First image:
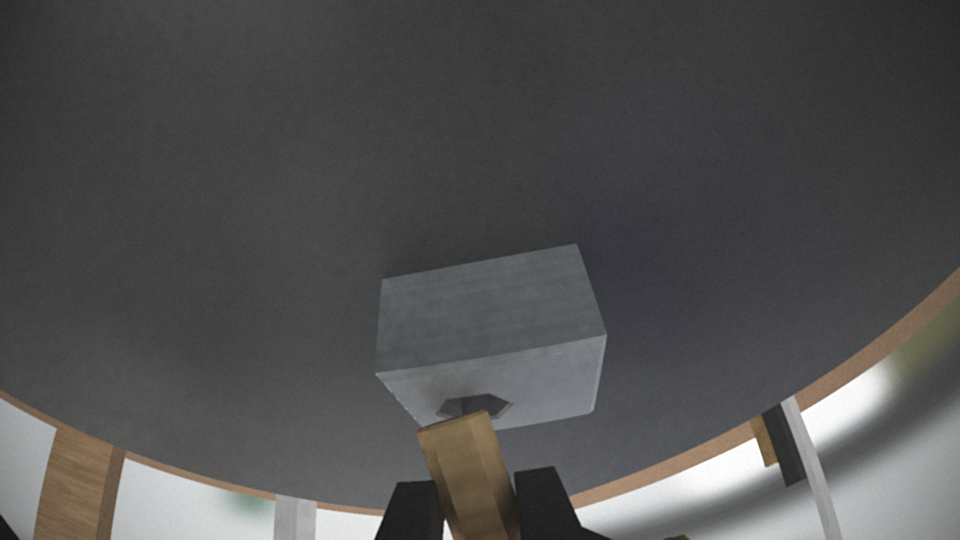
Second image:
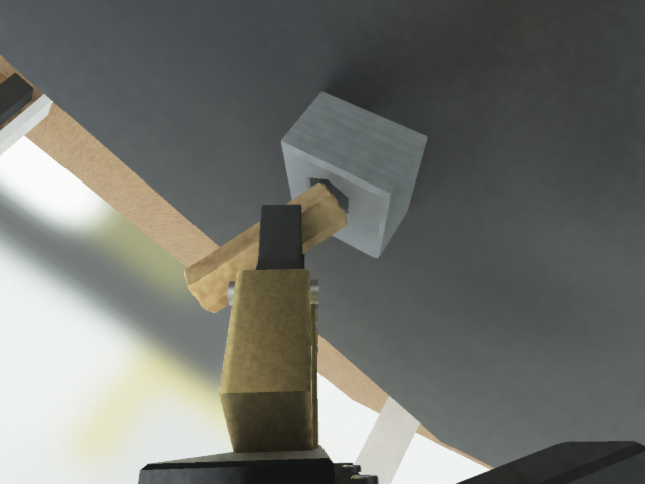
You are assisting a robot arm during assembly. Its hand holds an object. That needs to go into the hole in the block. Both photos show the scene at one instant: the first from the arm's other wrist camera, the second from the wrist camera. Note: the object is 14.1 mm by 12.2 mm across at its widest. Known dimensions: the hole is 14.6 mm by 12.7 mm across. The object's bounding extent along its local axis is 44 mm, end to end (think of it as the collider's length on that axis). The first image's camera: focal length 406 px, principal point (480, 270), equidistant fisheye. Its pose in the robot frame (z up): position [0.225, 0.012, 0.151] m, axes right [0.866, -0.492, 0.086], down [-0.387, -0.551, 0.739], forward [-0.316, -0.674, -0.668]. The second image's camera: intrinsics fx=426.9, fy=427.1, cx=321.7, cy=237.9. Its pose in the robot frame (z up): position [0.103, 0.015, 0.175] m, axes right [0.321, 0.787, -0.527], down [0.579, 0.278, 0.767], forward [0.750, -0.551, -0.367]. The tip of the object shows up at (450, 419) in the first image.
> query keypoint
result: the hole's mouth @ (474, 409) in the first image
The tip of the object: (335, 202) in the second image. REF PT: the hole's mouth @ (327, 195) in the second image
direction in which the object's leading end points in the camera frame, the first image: [-0.30, -0.91, 0.28]
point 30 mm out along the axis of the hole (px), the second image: (268, 279)
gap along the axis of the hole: 3.0 mm
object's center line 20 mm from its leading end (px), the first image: (483, 515)
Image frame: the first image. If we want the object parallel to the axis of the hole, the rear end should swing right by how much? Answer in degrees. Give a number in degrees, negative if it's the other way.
-13
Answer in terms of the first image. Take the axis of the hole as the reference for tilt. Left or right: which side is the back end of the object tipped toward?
Right
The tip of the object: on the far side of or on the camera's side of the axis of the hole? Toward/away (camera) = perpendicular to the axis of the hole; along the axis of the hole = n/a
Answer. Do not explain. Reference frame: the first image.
camera's side
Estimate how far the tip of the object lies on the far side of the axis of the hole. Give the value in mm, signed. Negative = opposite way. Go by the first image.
-3.5
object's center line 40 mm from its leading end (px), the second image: (211, 284)
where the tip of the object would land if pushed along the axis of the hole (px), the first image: (449, 404)
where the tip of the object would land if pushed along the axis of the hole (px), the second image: (340, 194)
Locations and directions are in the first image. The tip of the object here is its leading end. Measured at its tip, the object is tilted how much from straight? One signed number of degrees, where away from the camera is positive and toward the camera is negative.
-24°
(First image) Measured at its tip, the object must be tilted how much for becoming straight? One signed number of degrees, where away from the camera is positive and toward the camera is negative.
+24°
